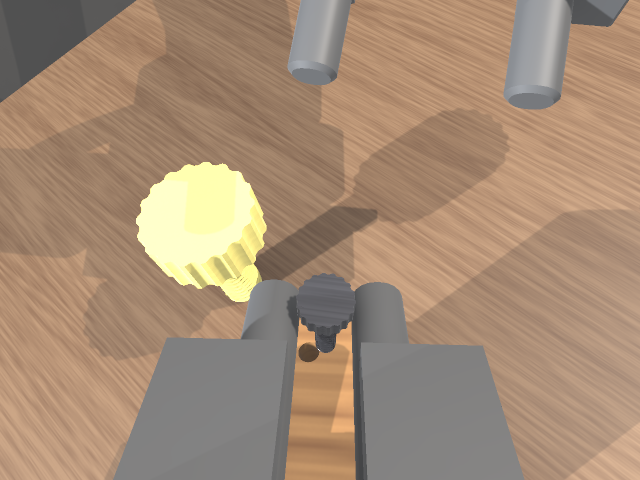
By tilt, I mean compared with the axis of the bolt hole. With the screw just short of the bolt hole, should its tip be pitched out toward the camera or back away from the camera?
Out toward the camera
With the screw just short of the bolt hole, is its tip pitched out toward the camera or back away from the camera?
Back away from the camera
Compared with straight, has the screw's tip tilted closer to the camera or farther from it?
Farther from the camera.
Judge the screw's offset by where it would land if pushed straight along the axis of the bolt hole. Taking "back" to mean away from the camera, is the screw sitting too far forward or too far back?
too far forward
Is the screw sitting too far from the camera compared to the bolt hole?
No
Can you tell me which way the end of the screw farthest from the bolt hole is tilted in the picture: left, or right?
Right
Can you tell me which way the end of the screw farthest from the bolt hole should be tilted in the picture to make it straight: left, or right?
Left
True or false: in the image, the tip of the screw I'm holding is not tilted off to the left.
False
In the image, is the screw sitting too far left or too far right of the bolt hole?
Right
